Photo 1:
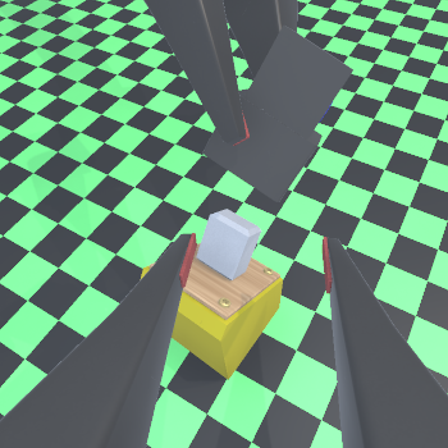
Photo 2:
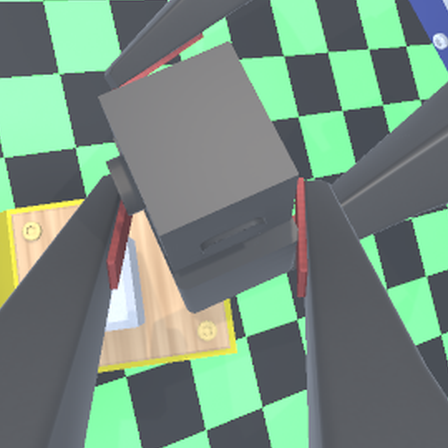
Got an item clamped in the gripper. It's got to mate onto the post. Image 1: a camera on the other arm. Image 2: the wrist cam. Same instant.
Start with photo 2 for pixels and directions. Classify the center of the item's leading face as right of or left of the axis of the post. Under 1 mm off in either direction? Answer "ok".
right
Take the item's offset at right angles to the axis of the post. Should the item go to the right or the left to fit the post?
It should go to the left.
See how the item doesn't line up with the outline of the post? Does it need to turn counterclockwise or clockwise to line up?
clockwise
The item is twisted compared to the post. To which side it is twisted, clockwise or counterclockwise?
Counterclockwise
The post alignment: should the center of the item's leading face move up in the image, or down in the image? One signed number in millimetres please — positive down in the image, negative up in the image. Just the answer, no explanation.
12.6
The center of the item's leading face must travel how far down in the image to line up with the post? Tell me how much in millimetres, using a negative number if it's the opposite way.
12.6
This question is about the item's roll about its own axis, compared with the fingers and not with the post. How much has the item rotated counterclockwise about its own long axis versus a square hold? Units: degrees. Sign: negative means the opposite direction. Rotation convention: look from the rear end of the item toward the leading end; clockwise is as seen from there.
27
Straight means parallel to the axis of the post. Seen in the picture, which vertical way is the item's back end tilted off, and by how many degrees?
Up, 12°
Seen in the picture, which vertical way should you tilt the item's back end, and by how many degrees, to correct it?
Down, 12°
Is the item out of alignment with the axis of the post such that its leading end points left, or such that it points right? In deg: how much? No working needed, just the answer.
right, 3°
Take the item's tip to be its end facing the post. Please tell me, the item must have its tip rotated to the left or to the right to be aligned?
To the left.
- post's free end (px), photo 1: (237, 219)
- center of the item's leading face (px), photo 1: (247, 170)
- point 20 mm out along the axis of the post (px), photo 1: (251, 180)
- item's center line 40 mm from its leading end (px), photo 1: (309, 69)
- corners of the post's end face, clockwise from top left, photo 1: (216, 212), (226, 208), (257, 225), (248, 230)
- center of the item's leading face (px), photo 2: (209, 221)
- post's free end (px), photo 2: (104, 284)
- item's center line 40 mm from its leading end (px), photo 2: (198, 150)
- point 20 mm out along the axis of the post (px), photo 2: (93, 284)
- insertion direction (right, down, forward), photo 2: [0.03, 0.14, 0.99]
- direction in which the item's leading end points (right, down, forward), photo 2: [0.08, 0.34, 0.94]
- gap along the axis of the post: 31.3 mm
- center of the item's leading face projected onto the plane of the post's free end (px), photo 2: (209, 231)
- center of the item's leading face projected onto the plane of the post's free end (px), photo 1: (222, 242)
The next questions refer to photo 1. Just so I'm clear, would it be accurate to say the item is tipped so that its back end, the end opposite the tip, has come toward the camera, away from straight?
Yes
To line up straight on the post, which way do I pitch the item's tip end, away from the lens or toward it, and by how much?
Toward the lens, 4°
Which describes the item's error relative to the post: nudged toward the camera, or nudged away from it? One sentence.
It's nudged toward the camera.
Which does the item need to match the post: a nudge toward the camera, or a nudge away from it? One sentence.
It needs a nudge away from the camera.
